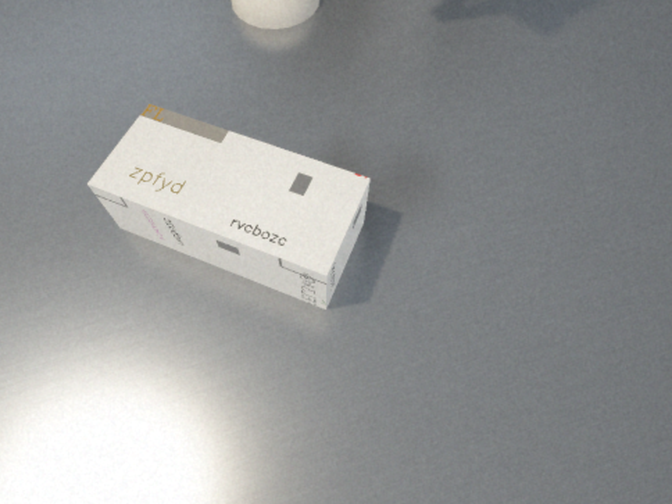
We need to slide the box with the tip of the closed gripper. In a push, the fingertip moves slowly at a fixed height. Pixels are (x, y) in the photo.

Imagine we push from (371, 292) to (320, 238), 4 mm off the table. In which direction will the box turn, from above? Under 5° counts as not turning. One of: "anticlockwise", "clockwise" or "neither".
anticlockwise
